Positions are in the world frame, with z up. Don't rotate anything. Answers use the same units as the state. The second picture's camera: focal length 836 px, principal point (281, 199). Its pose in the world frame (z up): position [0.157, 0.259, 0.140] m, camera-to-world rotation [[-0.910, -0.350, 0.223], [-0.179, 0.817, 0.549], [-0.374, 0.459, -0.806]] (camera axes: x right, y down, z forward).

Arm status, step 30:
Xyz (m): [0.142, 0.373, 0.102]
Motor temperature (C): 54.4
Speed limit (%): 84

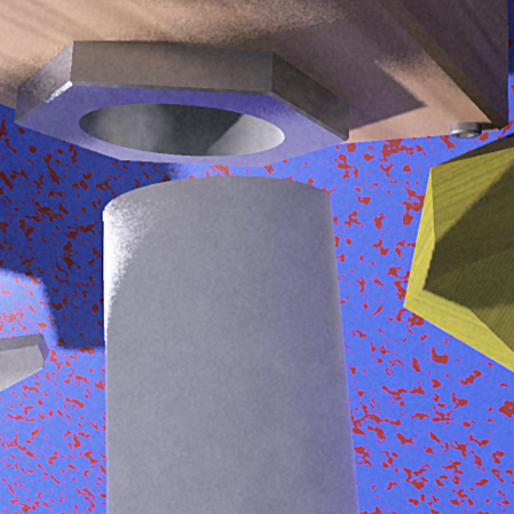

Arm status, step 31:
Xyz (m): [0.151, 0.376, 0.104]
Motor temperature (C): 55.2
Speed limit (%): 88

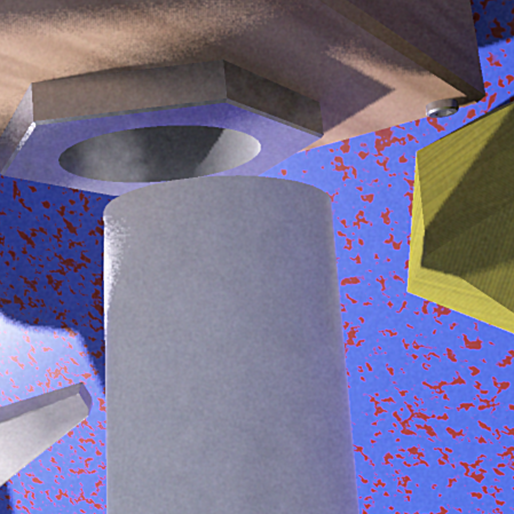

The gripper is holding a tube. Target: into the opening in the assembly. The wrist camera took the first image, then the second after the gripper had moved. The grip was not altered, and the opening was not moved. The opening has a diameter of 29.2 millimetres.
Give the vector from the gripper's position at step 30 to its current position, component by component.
[0.009, 0.003, 0.002]
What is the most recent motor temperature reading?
55.2 C
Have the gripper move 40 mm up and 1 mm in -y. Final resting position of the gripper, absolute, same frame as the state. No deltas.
[0.151, 0.375, 0.144]
